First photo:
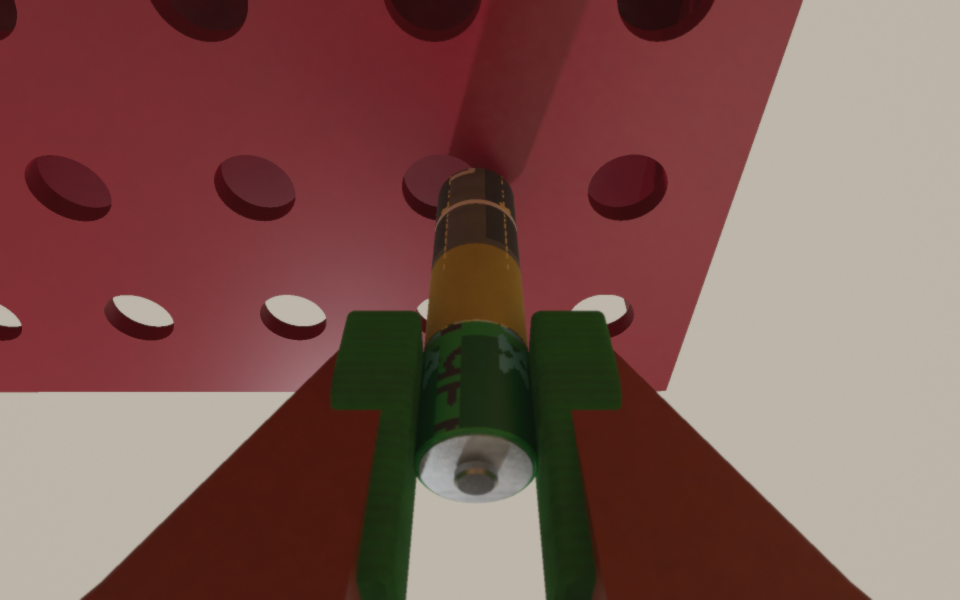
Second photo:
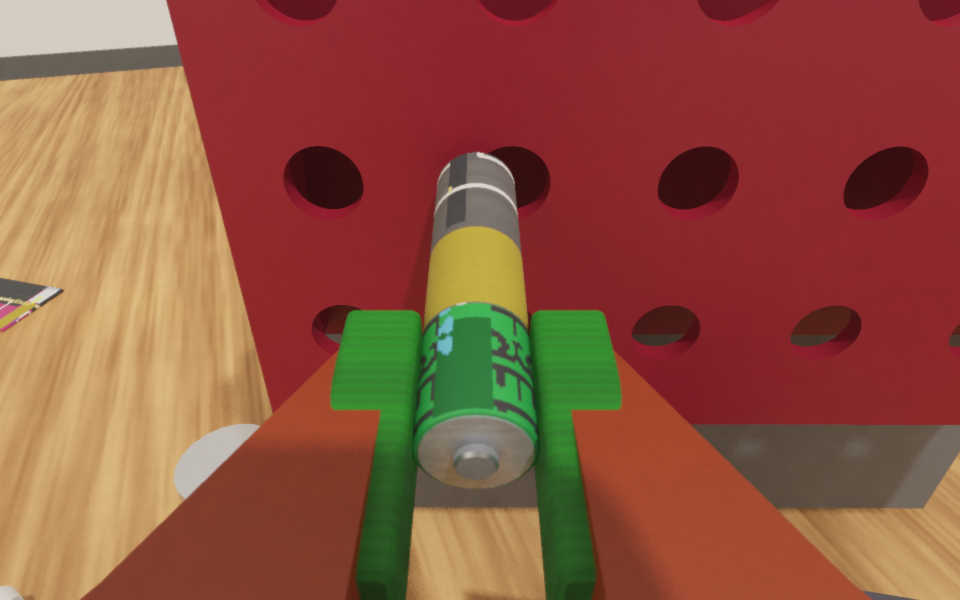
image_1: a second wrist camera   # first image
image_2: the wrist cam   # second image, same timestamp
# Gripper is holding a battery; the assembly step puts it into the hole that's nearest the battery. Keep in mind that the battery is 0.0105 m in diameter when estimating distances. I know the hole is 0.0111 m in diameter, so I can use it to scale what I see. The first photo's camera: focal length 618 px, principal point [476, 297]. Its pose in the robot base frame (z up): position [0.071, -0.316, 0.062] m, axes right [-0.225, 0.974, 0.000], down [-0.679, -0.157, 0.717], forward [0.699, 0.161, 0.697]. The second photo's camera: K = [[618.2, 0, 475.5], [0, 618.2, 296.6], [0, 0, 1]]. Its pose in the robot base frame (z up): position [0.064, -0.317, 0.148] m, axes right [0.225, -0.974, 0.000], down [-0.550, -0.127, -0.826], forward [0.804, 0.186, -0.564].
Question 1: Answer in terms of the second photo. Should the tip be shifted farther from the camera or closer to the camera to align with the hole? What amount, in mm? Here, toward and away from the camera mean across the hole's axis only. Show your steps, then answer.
The second photo: tip at [476, 186], hole at [510, 184]
The first photo: tip at [476, 200], hole at [441, 189]
Let g be the gap along the axis, d the offset away from the second photo's camera, and s the offset to the right in the second photo
s ≈ -4.8 mm
In the second photo it looks -0.3 mm out along the axis: 0.41 g + 0.91 d + 0.06 s = -0.3
In the first photo it looks 1.2 mm out along the axis: 0.57 g - 0.81 d + 0.13 s = 1.2
Solving: g = 1.9 mm, d = -0.9 mm
Answer: farther, 0.9 mm

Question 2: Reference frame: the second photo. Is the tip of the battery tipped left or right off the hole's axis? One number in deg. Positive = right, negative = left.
0

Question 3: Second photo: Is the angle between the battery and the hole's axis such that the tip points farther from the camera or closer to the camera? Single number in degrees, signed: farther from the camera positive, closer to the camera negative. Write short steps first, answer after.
If it were straight, the battery would be seen about 24° from end-on
It's seen about 29° from end-on
Its tail end leans 29 - 24 = 5° farther from the camera, so its tip points closer to the camera
Answer: -5
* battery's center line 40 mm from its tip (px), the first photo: [476, 432]
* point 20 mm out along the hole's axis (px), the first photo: [434, 287]
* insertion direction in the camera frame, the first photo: [0.00, -0.70, 0.72]
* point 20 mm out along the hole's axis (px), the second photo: [518, 257]
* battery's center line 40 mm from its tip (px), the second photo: [476, 416]
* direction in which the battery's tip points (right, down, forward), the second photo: [0.00, -0.63, 0.77]
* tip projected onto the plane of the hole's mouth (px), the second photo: [476, 180]
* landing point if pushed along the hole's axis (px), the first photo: [475, 192]
